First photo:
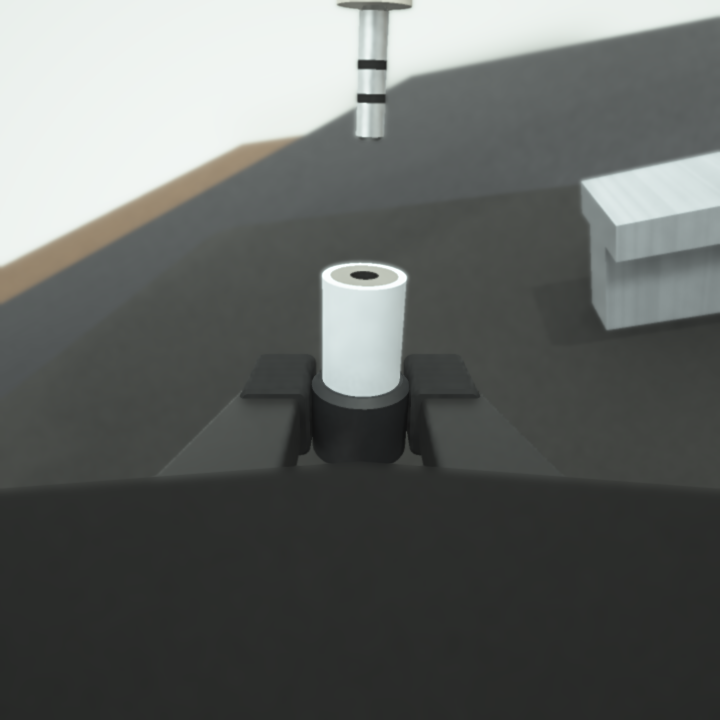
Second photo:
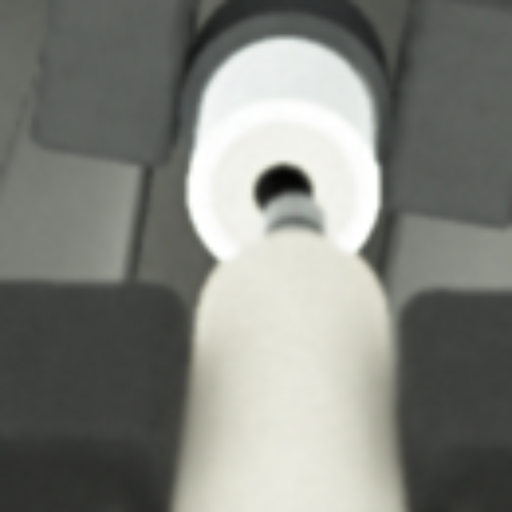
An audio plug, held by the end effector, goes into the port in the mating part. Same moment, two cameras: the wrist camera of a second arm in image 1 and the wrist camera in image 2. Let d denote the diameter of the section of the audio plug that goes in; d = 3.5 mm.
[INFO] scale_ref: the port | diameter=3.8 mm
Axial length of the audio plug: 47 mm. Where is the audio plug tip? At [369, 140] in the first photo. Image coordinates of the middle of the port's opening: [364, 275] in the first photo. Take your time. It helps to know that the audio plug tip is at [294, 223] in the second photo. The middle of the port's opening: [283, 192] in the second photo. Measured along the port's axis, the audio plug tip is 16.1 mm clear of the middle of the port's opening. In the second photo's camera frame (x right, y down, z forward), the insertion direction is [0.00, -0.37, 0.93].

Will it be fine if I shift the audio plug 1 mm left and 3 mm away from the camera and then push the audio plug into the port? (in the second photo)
Yes. It's already straight, so go ahead.
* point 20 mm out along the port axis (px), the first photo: [370, 106]
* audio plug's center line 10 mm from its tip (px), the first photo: [372, 47]
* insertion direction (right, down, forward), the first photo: [-0.03, 0.89, 0.45]
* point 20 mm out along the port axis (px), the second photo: [279, 313]
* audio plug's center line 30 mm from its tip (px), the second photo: [290, 470]
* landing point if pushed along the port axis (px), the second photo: [296, 135]
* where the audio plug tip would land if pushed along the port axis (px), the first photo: [365, 267]
